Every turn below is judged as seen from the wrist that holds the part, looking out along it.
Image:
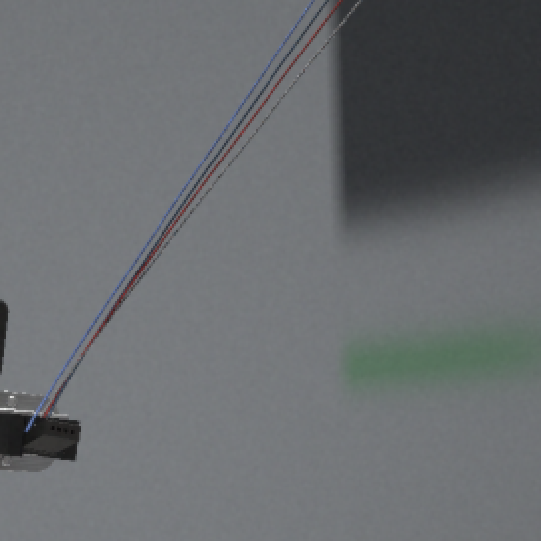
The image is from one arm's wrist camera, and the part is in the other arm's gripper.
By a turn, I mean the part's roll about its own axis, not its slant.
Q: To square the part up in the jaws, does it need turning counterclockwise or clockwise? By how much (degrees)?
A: 4.8 deg clockwise
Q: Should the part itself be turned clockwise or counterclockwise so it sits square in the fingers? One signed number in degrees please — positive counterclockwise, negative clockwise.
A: -4.8
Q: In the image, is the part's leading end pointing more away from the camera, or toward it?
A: toward
